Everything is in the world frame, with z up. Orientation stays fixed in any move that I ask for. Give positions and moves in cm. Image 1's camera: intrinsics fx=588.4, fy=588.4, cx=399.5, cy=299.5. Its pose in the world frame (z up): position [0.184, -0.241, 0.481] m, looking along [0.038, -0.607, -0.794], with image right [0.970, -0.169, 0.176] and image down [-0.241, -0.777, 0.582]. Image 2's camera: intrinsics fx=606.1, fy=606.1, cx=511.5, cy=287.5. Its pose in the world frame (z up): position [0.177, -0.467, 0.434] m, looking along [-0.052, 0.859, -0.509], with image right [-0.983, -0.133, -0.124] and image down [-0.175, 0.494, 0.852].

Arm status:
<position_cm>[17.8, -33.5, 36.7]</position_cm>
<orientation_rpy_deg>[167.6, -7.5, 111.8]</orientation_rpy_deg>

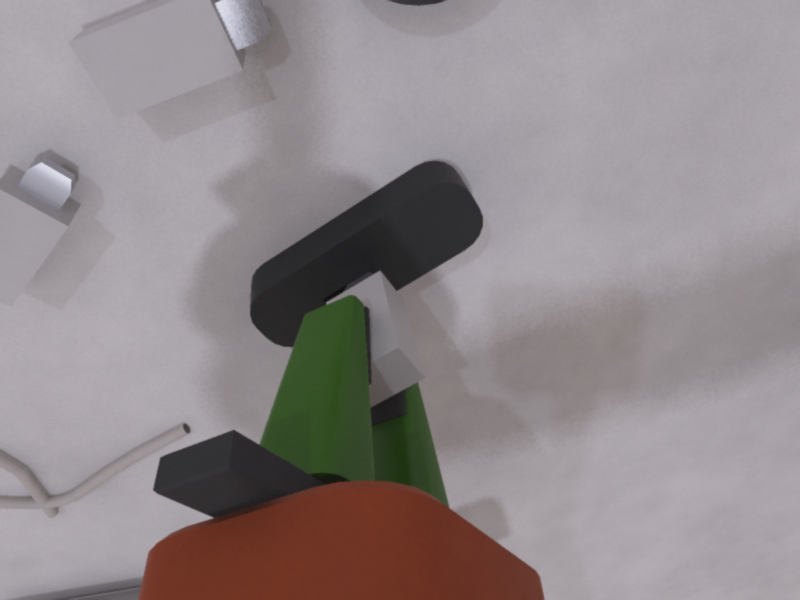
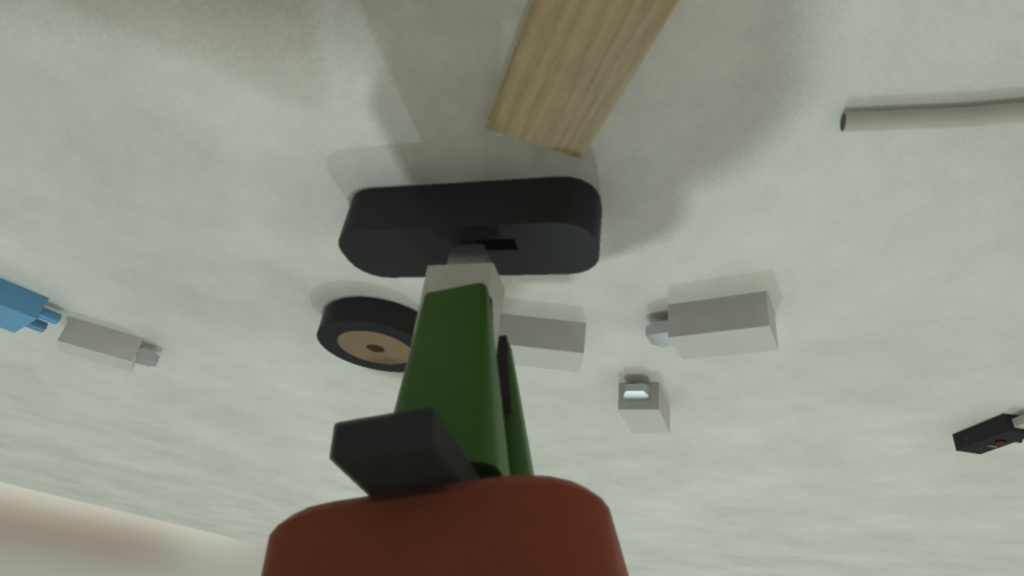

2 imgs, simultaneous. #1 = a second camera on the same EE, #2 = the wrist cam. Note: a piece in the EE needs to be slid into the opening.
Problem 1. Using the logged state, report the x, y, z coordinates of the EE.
[17.8, -33.5, 36.7]
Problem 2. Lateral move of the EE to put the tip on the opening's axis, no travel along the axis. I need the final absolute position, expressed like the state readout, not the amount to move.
[17.2, -33.8, 36.7]
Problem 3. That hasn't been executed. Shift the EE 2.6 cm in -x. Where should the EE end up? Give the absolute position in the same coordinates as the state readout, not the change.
[15.2, -33.5, 36.7]
